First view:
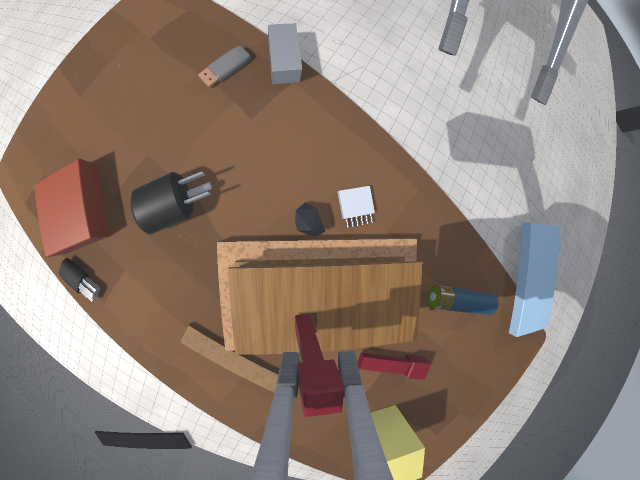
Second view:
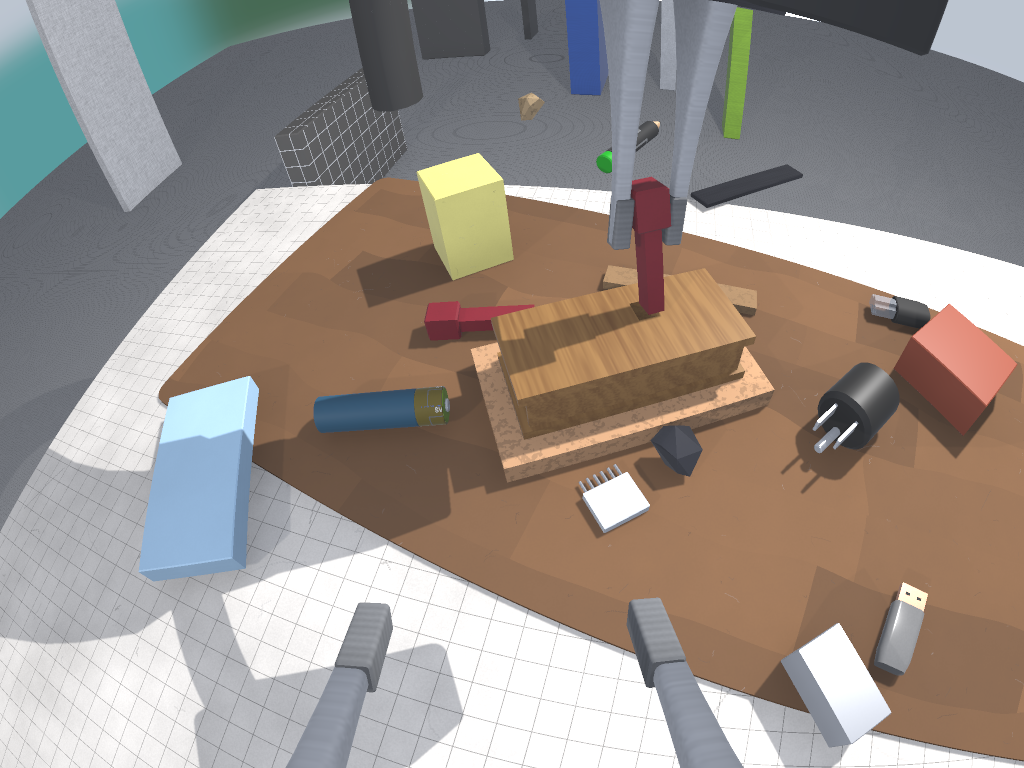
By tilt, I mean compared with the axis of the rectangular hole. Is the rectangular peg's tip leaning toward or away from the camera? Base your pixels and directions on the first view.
It's leaning toward the camera.
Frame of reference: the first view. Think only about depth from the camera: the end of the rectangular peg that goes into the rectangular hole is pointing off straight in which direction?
Toward the camera
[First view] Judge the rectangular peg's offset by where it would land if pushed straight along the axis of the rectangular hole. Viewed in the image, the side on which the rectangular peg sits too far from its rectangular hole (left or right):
Left
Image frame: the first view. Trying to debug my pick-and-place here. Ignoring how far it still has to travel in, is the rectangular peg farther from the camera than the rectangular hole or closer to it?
Closer
